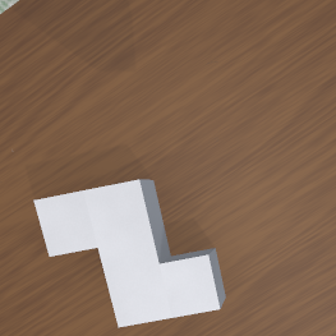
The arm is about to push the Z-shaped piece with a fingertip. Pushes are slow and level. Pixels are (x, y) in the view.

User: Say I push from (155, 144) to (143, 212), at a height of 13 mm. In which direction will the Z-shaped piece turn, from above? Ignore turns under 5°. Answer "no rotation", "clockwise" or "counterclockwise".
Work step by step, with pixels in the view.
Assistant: In the view, it goes mostly down.
The center of mass is at (136, 252).
The push's line passes through the center of mass.
Pushing down, through the center of mass, slides it with almost no turn.
Answer: no rotation
